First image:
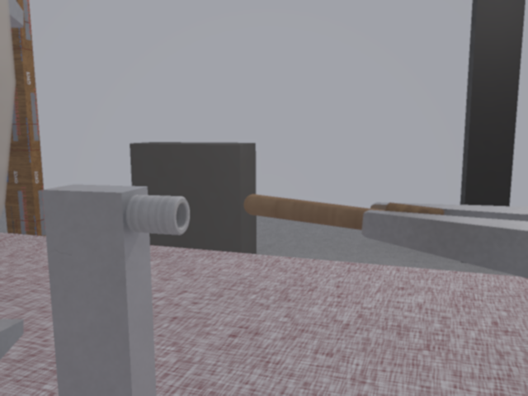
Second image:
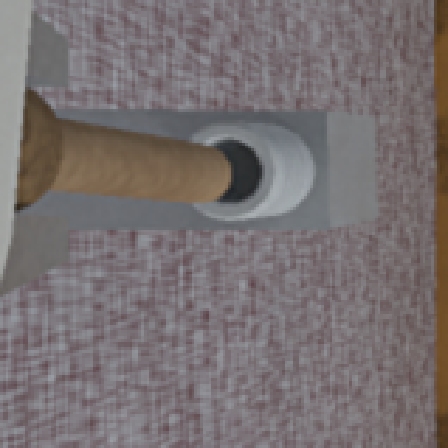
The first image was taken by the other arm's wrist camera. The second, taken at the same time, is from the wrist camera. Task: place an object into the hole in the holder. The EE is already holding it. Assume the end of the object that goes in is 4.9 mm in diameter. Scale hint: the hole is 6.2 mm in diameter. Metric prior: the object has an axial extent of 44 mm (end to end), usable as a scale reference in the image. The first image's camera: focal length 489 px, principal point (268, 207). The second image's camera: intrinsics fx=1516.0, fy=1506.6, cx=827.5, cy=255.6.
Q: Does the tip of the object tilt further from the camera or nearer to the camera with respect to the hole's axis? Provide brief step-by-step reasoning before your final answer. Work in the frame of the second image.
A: Tip at (211, 175)
20 mm back along its center line: (95, 160)
If it were straight, that would be at (117, 178)
The difference has a component of 21.1 px further from the camera
At about 14.65 px/mm, that's 21.1 / 14.65 = 1.4 mm
Its back end leans asin(1.4 / 20) = 4° that way, so its tip points nearer to the camera
Final answer: Nearer
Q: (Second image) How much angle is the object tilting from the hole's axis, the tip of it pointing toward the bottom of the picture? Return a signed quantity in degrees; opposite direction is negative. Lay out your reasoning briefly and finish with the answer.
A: Tip at (211, 175)
20 mm back along its center line: (95, 160)
If it were straight, that would be at (117, 178)
The difference has a component of 19.7 px toward the top of the picture
At about 14.16 px/mm, that's 19.7 / 14.16 = 1.4 mm
Its back end leans asin(1.4 / 20) = 4° that way, so its tip points toward the bottom of the picture
Final answer: +4
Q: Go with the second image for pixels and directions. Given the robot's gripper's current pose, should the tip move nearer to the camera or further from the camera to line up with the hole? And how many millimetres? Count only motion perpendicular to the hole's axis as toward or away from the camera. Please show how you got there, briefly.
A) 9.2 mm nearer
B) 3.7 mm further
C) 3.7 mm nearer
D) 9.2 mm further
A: The second image: tip at (211, 175), hole at (227, 171)
The first image: tip at (244, 203), hole at (182, 215)
Let g be the gap along the axis, d the offset away from the second image's camera, and s the offset downward in the second image
s ≈ 0.3 mm
In the second image it looks 1.3 mm out along the axis: 0.3 g + 0.95 d = 1.3
In the first image it looks 14.3 mm out along the axis: 0.9 g + 0.1 d + 0.41 s = 14.3
Solving: g = 16.2 mm, d = -3.7 mm
Final answer: B
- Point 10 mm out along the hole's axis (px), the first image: (220, 217)
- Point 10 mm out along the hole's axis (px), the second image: (190, 172)
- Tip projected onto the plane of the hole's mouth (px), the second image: (267, 172)
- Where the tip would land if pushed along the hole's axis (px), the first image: (182, 200)
